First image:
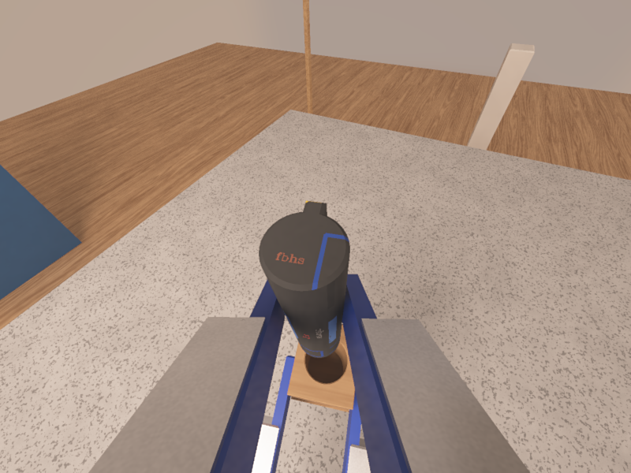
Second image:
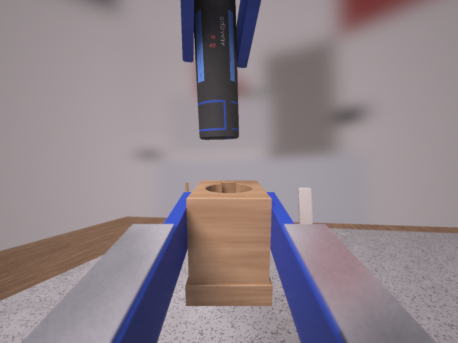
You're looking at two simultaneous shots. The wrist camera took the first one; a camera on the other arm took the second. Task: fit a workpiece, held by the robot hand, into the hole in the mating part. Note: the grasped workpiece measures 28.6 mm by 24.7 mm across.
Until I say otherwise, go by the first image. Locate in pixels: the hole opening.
(326, 359)
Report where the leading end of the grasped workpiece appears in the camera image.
(319, 335)
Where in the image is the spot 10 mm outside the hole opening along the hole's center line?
(326, 356)
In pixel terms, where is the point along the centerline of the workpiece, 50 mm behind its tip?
(314, 308)
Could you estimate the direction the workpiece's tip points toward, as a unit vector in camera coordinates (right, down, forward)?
[0.05, 0.54, 0.84]
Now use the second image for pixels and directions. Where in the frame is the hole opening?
(228, 187)
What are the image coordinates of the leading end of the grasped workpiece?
(219, 139)
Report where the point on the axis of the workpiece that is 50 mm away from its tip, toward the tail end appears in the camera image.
(216, 53)
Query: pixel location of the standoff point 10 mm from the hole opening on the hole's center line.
(228, 171)
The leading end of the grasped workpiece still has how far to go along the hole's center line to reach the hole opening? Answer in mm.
29 mm
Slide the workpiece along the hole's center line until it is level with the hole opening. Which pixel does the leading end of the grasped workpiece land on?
(219, 184)
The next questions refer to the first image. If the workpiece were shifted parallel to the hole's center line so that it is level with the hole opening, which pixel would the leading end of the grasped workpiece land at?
(319, 345)
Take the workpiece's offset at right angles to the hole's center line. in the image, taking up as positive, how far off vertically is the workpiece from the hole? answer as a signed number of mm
+9 mm
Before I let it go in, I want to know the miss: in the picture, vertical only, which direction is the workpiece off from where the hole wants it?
Up
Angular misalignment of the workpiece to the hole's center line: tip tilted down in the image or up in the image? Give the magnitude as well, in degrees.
down, 0.2°
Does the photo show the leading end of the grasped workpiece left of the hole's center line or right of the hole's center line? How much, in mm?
left, 4 mm
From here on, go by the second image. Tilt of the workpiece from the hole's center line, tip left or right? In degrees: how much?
right, 1.9°
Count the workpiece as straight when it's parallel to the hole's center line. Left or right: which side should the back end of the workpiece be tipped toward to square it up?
Right
